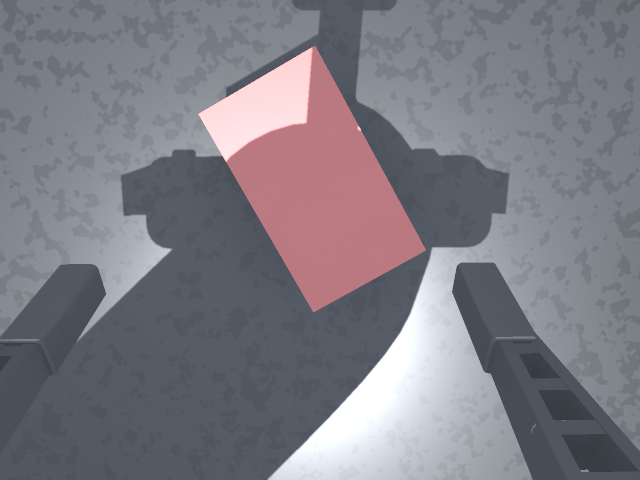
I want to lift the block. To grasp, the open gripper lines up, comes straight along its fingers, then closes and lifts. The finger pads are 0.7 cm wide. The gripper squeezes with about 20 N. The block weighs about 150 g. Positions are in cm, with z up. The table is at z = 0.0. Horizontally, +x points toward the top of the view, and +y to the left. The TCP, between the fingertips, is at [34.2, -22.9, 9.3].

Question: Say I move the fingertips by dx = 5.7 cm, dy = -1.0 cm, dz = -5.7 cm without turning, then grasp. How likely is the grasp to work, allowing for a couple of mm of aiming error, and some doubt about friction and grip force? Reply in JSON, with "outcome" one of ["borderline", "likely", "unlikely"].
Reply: {"outcome": "borderline"}

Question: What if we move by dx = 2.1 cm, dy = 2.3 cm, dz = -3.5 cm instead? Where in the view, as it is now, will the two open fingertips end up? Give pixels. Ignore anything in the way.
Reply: [78, 193] and [351, 191]

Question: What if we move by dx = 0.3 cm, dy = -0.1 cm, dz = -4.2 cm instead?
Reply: [162, 245] and [420, 244]

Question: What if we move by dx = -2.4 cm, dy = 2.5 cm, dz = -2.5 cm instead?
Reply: [62, 340] and [344, 339]
